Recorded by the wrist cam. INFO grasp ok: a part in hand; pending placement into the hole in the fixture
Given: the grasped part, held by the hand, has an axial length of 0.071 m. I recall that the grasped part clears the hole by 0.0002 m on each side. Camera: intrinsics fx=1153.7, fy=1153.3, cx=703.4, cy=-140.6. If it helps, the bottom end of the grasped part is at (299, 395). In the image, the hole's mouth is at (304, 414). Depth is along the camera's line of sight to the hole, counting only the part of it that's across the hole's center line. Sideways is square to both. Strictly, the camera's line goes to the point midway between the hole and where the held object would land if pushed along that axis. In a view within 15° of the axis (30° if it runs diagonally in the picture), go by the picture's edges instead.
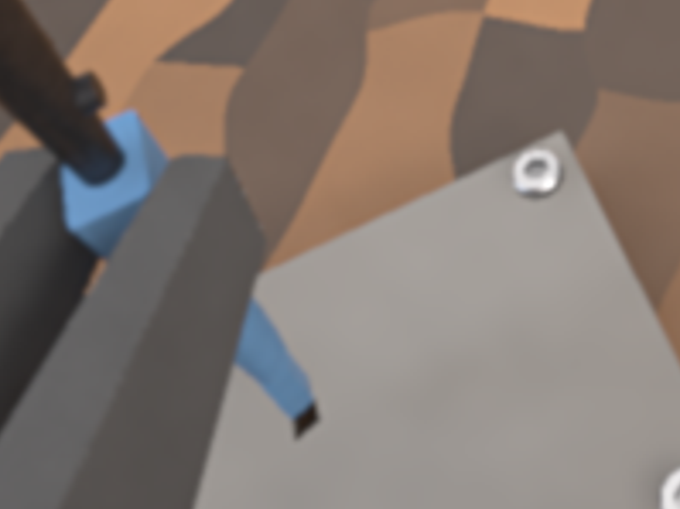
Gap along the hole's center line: 7.4 mm
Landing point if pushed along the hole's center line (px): (320, 422)
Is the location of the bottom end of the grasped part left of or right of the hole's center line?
Right
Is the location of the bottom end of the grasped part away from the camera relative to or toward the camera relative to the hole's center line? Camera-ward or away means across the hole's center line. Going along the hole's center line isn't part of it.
Toward
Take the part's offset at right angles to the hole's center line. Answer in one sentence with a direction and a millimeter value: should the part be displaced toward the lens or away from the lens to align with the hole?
It should be displaced 2.3 mm away from the lens.
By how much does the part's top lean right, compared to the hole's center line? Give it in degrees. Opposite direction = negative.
-1.3
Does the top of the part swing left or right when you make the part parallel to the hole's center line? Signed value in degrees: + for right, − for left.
+1.3
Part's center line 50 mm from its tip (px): (85, 145)
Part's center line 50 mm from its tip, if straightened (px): (97, 135)
